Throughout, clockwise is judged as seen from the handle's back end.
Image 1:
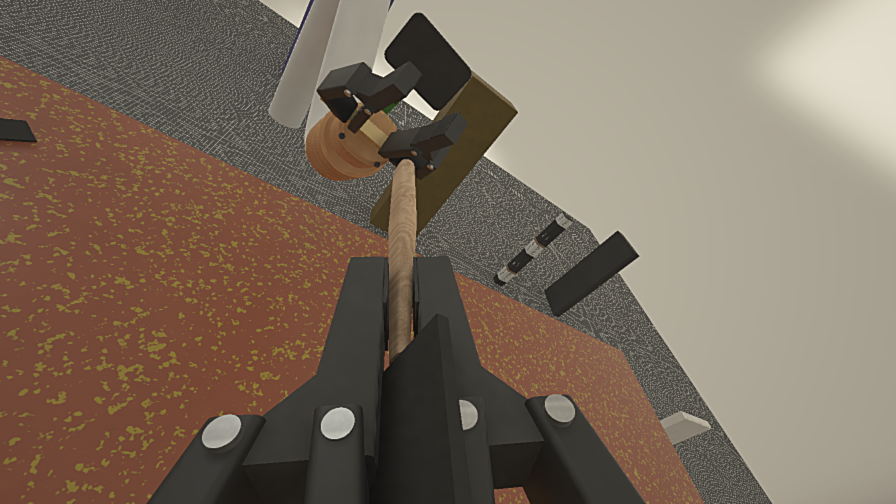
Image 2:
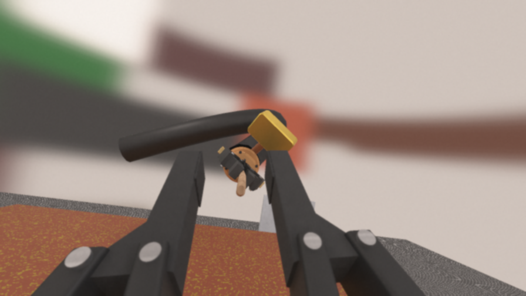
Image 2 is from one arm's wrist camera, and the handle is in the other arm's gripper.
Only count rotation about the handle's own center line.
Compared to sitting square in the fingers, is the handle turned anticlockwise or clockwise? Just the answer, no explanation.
Clockwise
